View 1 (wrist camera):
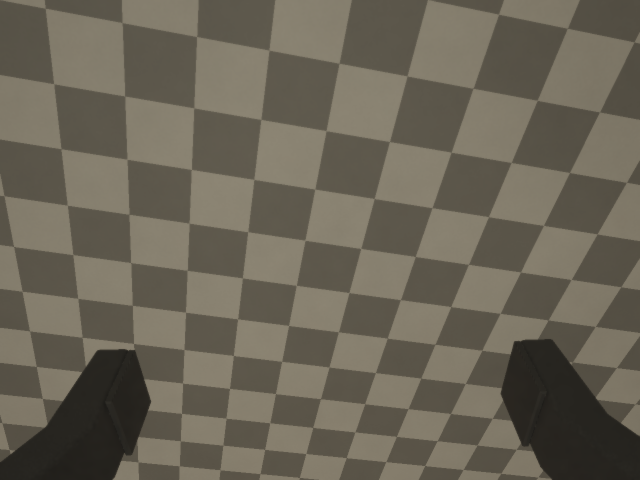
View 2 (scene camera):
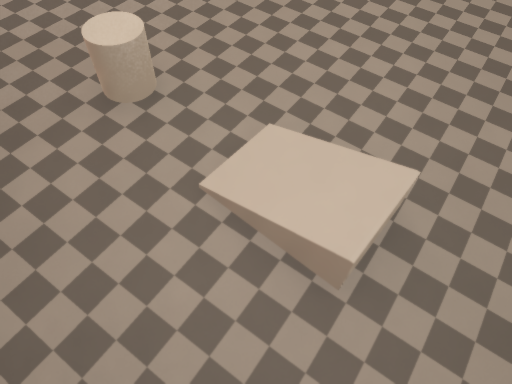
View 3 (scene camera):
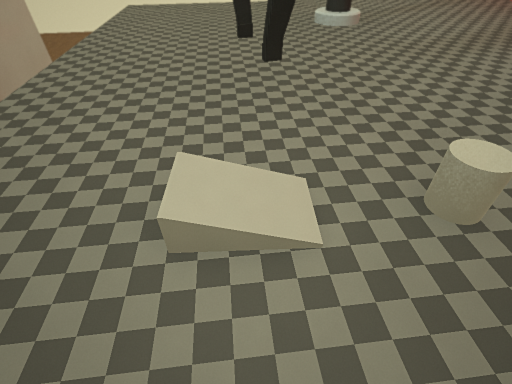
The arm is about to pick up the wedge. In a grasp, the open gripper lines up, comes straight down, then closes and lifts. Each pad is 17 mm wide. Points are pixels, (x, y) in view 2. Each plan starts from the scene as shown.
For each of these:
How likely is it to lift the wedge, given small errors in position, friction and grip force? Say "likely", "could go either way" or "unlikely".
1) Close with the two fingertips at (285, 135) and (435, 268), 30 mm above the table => unlikely
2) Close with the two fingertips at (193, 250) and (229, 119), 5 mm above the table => unlikely
